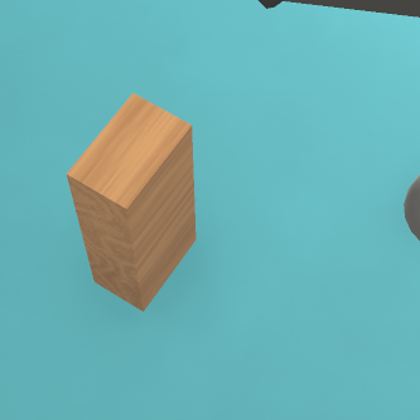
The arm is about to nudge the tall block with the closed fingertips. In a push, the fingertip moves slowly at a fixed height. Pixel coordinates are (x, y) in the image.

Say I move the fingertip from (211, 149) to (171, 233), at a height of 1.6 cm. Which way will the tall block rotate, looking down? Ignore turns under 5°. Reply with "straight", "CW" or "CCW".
CW

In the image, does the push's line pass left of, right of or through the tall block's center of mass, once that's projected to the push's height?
Right of it

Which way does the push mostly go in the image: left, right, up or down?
down
